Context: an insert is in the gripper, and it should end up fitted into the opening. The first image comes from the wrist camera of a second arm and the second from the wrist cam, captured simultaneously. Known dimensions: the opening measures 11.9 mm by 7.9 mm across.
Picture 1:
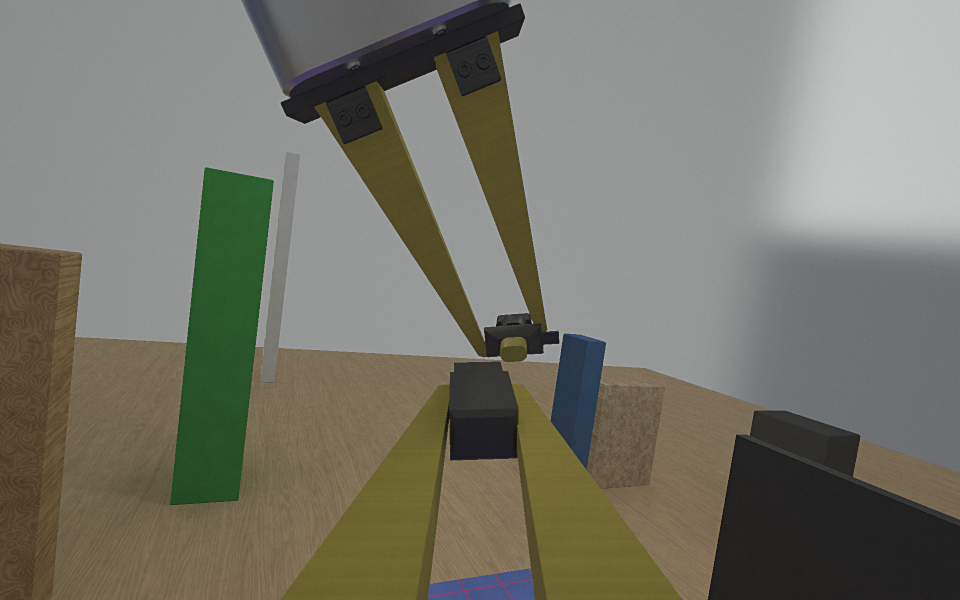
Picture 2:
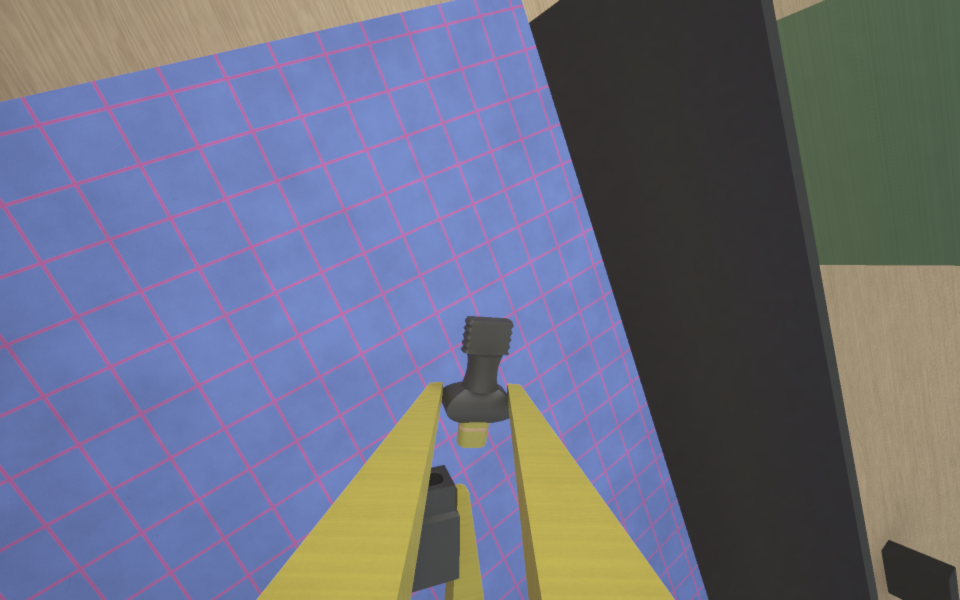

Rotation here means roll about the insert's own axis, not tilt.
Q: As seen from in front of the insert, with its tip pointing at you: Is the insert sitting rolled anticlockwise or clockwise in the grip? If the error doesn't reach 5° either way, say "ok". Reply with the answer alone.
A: Clockwise
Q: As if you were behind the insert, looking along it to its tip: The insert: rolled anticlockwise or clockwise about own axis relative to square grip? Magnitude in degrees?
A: Anticlockwise, 16°
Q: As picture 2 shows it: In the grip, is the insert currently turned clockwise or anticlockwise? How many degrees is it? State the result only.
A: Anticlockwise, 16°
